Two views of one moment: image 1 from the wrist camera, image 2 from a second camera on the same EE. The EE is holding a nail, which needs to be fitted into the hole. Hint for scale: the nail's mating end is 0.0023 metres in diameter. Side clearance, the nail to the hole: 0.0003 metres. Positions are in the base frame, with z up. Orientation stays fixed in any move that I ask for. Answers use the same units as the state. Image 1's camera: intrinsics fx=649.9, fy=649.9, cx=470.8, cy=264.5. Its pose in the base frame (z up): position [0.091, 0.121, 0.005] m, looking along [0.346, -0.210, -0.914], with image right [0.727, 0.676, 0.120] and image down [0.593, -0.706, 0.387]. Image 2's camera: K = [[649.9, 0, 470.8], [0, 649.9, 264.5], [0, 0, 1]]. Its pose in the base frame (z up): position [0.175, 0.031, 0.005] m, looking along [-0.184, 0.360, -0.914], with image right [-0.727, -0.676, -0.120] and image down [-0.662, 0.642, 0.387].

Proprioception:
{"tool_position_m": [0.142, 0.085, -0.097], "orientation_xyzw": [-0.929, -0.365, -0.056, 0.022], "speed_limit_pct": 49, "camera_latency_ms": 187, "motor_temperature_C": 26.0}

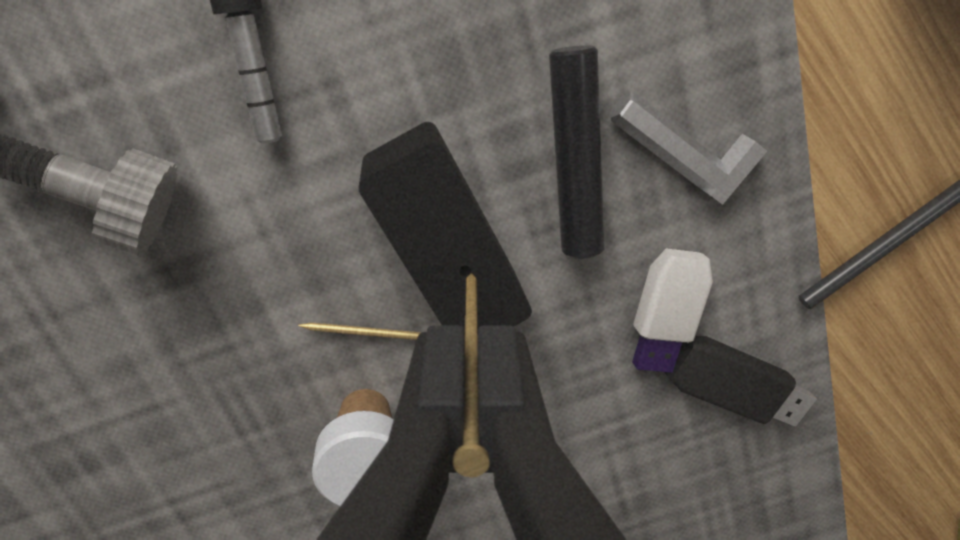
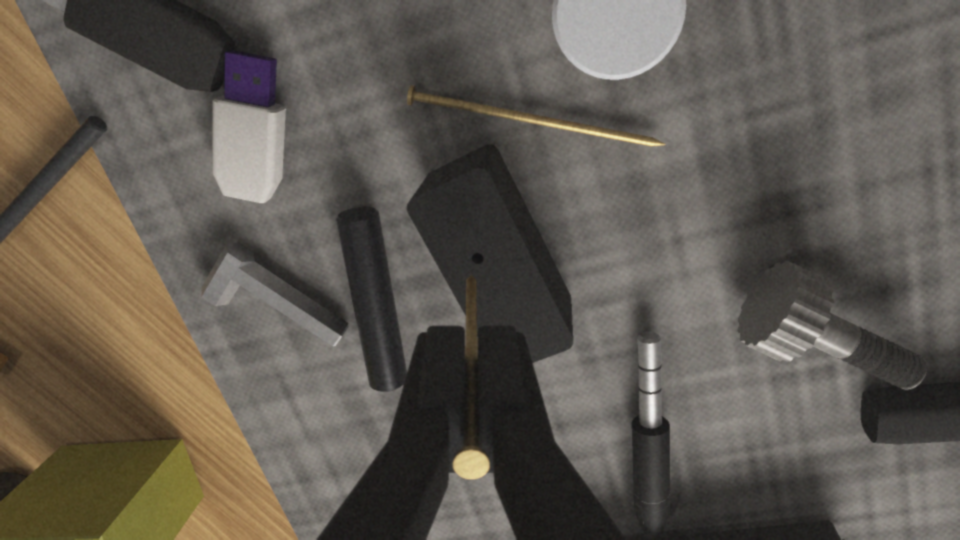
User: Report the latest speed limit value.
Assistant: 49%

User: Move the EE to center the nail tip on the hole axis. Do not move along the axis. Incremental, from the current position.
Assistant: [0.001, -0.002, 0.000]
